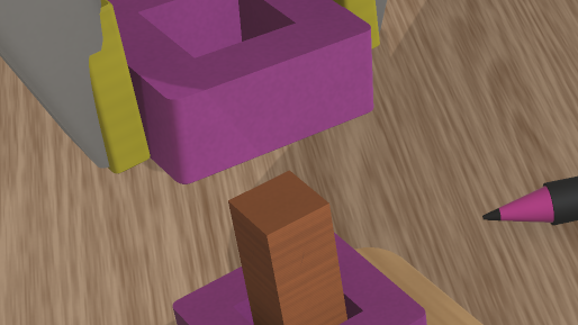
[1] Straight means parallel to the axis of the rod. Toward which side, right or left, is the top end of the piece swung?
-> right
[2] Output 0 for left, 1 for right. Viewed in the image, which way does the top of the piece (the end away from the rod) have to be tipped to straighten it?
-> 0
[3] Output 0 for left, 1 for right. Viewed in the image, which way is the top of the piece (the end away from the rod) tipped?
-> 1
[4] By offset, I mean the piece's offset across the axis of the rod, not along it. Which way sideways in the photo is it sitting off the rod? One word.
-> left
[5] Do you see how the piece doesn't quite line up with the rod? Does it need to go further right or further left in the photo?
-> It needs to go further right.
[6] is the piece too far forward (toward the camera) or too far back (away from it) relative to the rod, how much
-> too far forward, 7.5 mm
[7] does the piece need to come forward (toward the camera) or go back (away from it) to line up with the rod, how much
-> back, 7.5 mm
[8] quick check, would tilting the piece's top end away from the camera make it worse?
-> yes
